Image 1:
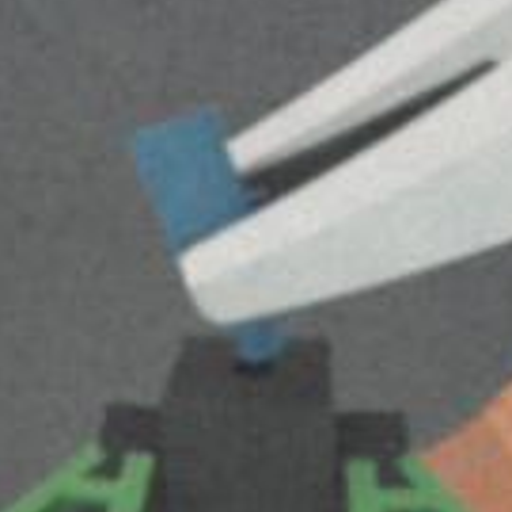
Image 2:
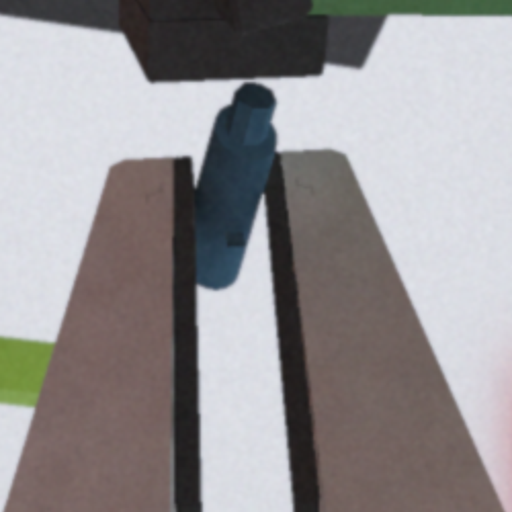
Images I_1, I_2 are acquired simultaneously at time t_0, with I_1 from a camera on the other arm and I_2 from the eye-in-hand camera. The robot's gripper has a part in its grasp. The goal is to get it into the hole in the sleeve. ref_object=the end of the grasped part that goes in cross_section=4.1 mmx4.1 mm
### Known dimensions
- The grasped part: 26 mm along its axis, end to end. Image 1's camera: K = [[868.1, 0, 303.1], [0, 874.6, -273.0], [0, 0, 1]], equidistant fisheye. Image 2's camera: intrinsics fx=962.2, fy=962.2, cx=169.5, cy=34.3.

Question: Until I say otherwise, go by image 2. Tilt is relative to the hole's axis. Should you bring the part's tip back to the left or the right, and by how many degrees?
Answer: The left, 9°
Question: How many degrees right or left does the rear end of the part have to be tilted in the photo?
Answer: 9° right.
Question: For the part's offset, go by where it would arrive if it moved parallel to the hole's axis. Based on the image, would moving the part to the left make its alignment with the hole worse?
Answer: No
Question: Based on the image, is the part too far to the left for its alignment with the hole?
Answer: No
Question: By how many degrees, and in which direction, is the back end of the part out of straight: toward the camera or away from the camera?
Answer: 19°, away from the camera
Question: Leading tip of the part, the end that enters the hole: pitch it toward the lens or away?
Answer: Away
